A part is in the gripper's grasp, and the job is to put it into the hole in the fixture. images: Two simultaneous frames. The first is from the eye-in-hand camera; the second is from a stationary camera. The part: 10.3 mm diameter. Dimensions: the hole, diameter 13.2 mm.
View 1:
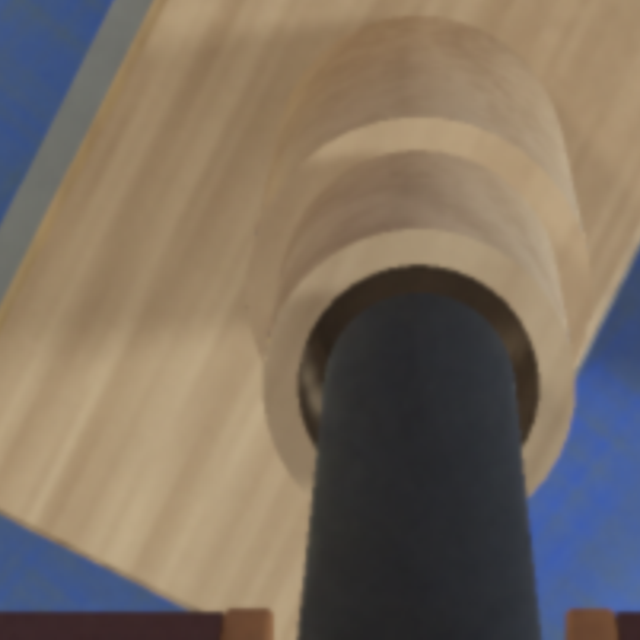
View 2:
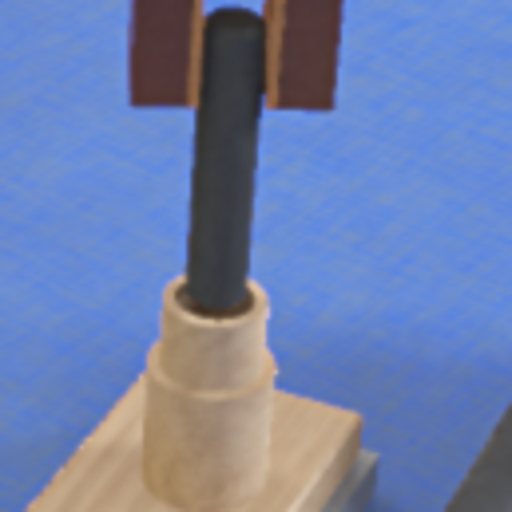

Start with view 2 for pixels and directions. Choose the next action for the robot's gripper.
It's lined up and straight, so slide it straight in.
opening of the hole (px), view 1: [418, 385]
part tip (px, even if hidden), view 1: [419, 378]
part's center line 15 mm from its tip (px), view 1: [419, 525]
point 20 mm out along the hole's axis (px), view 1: [418, 593]
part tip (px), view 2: [215, 295]
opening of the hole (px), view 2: [215, 298]
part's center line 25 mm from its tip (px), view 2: [224, 162]
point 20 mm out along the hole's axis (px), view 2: [222, 192]
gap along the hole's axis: 0 mm
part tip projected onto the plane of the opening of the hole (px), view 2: [215, 296]
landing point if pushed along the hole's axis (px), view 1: [419, 376]

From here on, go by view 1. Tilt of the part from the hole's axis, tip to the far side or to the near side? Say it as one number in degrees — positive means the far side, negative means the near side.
-0.2
